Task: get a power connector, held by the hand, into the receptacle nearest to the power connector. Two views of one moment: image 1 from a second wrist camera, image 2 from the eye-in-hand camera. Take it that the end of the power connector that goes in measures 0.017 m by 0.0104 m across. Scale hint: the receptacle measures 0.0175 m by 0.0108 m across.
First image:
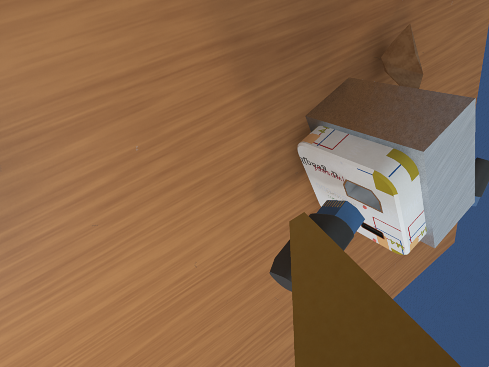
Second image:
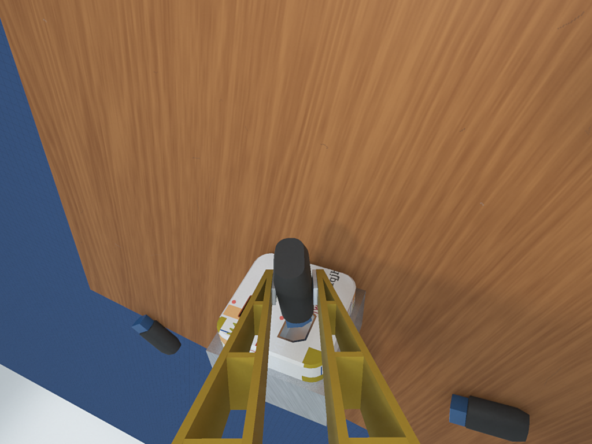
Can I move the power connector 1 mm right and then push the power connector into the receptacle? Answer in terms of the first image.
Not yet. Swing the power connector's tail end 6° left and 4° to the far side, pivoting on its leading end. Twist it 23° clockwise, as seen from its tail end. Then make that move, and push it straight in.

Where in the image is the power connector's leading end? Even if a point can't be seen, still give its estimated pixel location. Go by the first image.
[343, 208]

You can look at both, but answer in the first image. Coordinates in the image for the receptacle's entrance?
[361, 194]

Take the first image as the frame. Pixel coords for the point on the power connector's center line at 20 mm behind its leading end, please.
[315, 244]

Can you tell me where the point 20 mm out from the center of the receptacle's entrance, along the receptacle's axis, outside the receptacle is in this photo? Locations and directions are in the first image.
[329, 226]

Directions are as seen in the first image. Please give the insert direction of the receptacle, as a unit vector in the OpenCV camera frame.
[0.72, -0.65, 0.24]

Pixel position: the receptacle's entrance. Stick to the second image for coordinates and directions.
[298, 323]

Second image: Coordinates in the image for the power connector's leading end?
[299, 309]

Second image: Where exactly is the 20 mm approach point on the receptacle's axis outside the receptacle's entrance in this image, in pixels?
[296, 297]

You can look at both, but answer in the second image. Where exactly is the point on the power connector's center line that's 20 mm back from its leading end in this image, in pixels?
[294, 285]

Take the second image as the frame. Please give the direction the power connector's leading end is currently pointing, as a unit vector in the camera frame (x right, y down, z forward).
[0.10, 0.63, 0.77]

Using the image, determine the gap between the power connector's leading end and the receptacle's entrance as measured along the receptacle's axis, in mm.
10

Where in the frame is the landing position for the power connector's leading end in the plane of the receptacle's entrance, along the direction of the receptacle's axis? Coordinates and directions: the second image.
[300, 322]

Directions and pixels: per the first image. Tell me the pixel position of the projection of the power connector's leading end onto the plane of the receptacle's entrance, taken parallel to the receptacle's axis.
[359, 193]

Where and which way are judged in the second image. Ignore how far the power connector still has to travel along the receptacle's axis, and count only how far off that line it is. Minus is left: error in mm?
1 mm

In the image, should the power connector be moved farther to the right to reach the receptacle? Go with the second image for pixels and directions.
No
